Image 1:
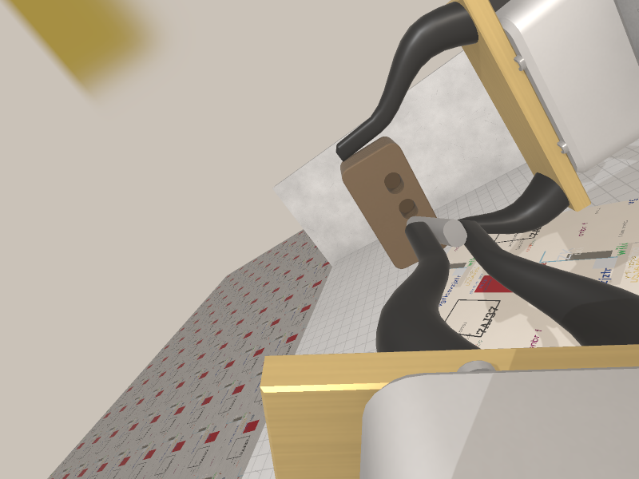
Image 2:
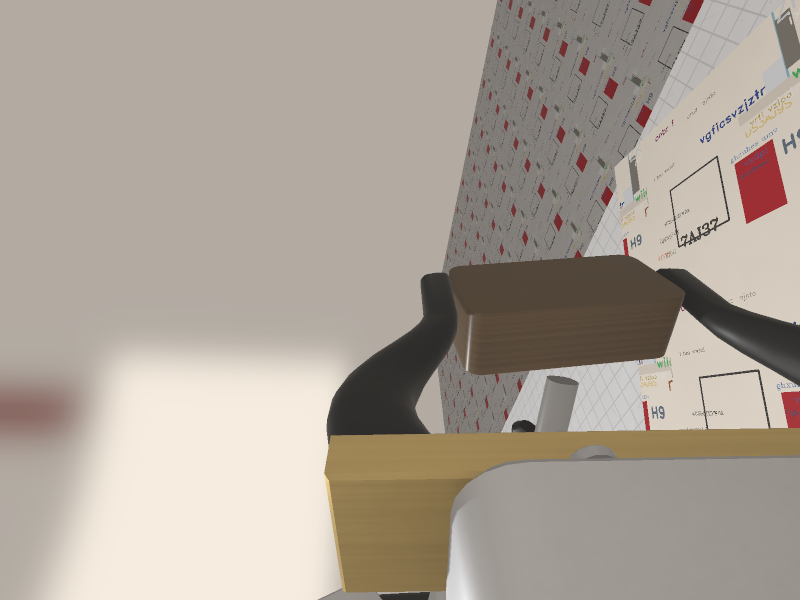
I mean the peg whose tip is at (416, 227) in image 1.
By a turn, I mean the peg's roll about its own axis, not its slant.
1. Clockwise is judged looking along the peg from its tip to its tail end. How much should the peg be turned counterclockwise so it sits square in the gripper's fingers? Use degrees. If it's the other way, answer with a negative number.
+31
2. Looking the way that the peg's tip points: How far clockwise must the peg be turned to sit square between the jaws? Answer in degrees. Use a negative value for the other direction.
+31
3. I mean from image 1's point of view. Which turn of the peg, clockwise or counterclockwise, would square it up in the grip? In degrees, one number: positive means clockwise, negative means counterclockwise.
+31
